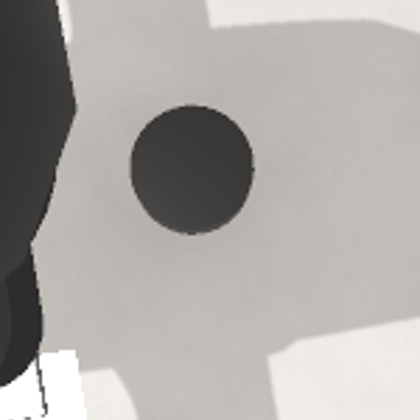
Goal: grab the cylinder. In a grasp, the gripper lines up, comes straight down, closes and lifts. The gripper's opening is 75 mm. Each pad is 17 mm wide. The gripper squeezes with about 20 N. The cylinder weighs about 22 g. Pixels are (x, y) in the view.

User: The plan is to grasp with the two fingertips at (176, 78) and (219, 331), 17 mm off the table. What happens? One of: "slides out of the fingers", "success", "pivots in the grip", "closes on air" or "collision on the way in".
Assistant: success
